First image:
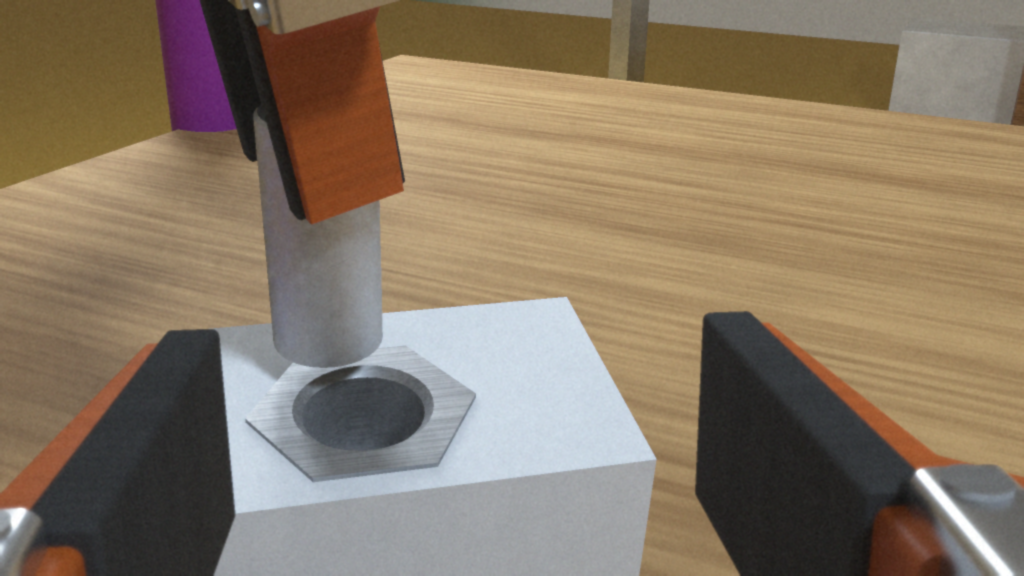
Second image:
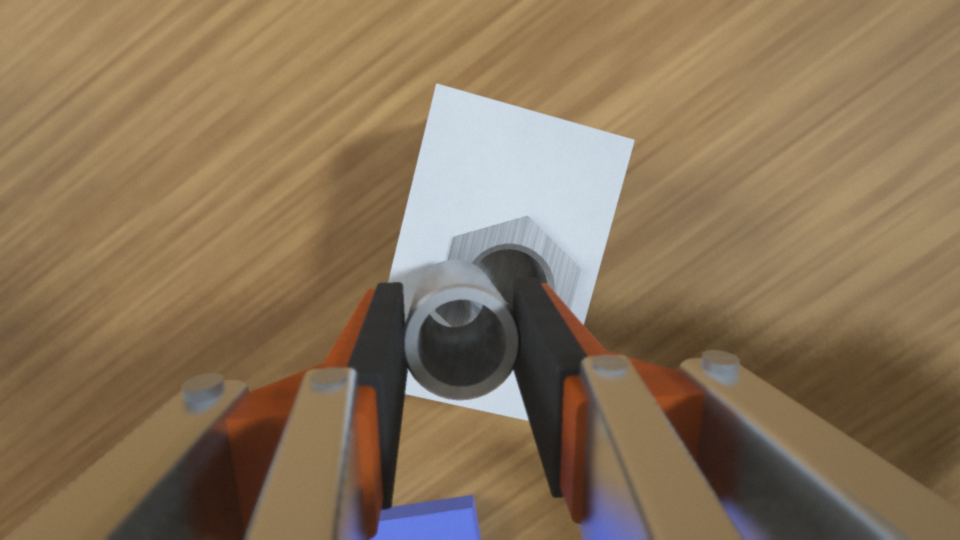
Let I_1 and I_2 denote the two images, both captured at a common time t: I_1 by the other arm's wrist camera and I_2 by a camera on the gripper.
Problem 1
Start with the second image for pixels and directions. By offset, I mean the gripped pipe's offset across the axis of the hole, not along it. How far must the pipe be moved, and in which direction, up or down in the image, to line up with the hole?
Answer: 1.2 mm up
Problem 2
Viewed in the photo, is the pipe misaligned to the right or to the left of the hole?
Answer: Left
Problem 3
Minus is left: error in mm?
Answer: -17.3 mm
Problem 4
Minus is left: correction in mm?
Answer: 17.3 mm
